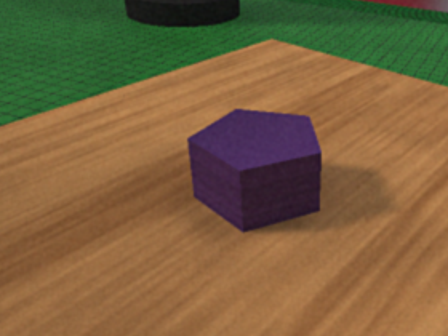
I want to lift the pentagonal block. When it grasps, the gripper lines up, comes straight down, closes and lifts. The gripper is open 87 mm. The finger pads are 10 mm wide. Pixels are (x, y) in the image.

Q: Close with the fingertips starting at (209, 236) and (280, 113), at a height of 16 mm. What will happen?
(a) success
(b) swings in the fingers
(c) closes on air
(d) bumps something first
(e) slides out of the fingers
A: a
